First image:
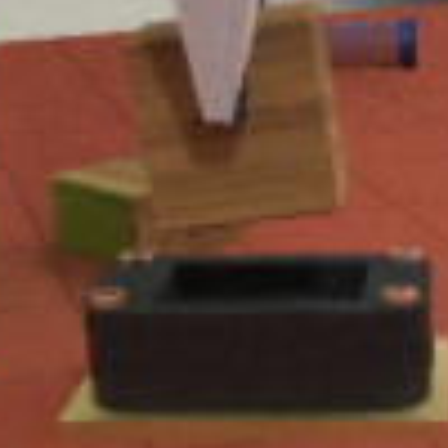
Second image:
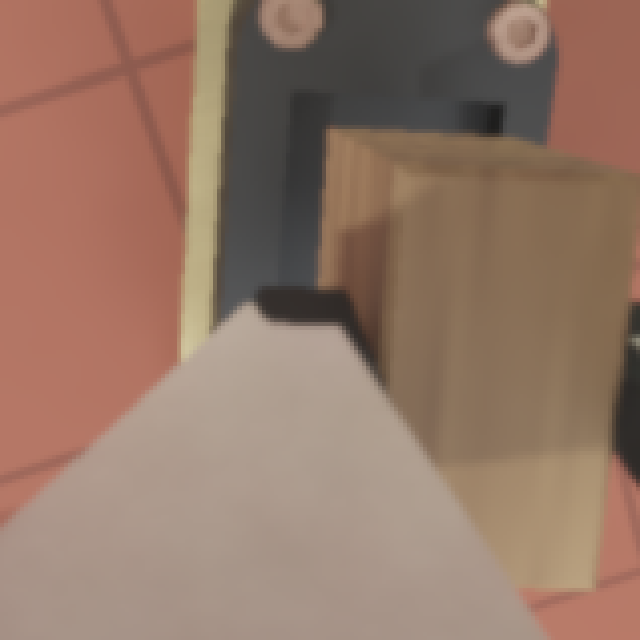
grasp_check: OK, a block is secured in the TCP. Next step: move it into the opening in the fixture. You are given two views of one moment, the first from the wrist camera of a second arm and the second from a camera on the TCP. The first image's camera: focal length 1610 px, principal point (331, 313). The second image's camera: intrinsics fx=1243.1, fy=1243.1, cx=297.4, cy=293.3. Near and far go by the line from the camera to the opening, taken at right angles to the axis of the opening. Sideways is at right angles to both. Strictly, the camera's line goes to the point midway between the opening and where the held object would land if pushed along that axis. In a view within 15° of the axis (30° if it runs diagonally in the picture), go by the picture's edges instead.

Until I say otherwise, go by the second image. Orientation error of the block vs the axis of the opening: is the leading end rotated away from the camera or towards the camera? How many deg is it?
5° away

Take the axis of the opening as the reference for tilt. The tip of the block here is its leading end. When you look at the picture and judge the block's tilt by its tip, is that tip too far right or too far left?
The tip is too far left.

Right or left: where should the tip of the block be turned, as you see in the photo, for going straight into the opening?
right
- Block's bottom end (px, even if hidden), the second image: (408, 293)
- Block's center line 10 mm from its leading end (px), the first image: (246, 158)
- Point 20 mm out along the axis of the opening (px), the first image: (259, 180)
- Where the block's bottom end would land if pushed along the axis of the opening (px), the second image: (384, 254)
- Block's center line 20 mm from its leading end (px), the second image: (452, 338)
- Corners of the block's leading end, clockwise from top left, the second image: (334, 134), (505, 144), (476, 441), (314, 437)
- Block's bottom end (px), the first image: (255, 209)
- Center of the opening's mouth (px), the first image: (264, 281)
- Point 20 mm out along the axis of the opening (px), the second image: (416, 319)
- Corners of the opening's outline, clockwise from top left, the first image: (175, 263), (370, 261), (362, 300), (152, 302)
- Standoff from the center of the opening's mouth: 14.4 mm

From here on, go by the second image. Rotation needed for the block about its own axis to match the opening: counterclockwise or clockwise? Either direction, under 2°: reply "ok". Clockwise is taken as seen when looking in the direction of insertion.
ok
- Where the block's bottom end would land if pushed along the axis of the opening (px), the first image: (259, 281)
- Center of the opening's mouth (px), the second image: (383, 262)

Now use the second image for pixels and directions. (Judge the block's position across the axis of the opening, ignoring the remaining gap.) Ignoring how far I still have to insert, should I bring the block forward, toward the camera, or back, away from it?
I should bring it back.

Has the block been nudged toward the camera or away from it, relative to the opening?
Toward it
